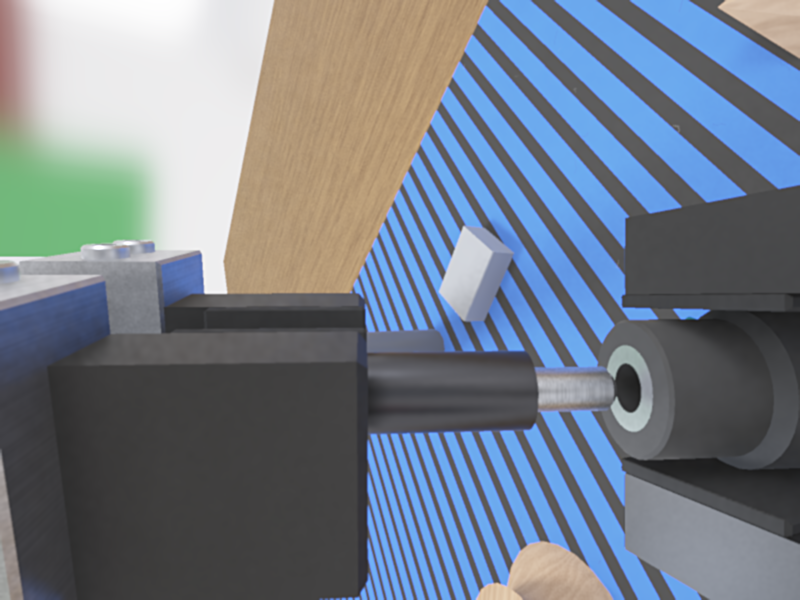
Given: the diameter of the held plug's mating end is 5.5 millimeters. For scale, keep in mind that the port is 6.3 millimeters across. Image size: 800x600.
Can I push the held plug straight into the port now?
Yes. It's lined up and straight, so push it straight in.
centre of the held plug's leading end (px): [608, 388]
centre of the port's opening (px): [627, 387]
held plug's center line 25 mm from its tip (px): [413, 392]
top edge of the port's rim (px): [625, 363]
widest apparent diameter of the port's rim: 50 px
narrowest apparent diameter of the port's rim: 26 px
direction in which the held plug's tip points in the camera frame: [1.00, 0.00, 0.08]
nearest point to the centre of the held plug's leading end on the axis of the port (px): [608, 388]
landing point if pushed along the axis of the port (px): [627, 387]
